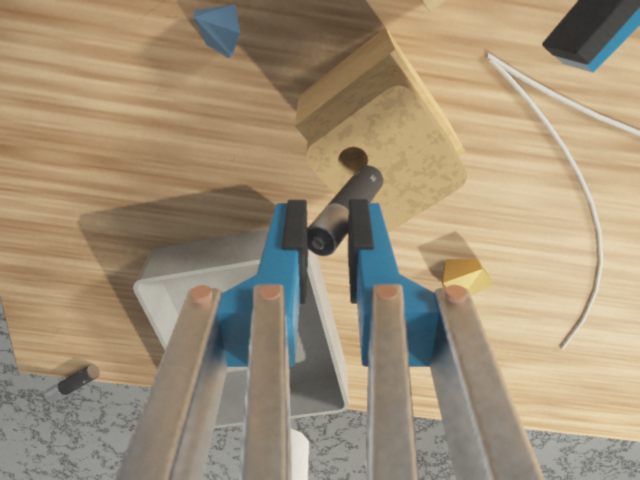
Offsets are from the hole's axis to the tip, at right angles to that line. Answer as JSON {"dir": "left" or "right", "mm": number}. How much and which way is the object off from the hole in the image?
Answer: {"dir": "right", "mm": 5.2}

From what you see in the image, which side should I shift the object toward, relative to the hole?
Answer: The left

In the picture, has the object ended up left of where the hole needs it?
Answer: No

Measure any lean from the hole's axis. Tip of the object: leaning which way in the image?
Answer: Right

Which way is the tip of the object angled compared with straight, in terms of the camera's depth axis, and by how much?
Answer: Away from the camera, 4°
